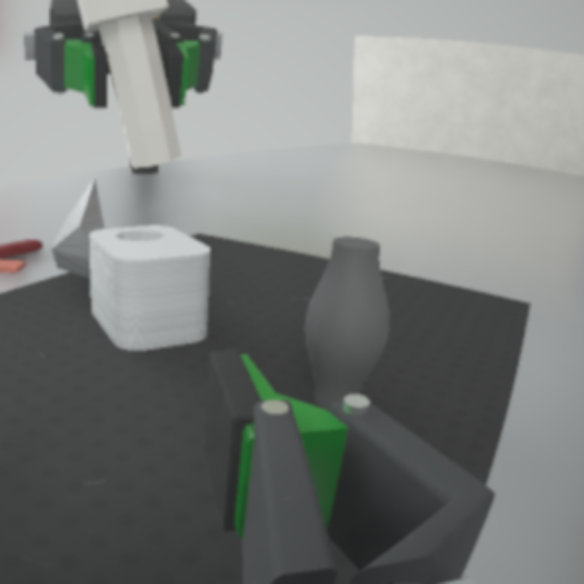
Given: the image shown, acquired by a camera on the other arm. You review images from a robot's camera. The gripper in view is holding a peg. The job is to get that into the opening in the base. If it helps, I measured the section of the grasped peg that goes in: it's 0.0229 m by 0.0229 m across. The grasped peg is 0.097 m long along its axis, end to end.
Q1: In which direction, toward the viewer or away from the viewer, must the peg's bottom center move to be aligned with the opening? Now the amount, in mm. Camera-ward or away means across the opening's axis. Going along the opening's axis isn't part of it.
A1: Can't tell exactly from this view: probably between 7.0 mm toward and 11.0 mm away. I'd look again from closer, or from another side.

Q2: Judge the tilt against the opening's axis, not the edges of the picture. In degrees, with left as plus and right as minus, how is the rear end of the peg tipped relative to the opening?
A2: +12.1°
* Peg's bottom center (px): (156, 160)
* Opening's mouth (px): (139, 235)
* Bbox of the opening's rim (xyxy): [115, 229, 164, 241]
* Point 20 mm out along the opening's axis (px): (139, 195)
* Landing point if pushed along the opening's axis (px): (156, 237)
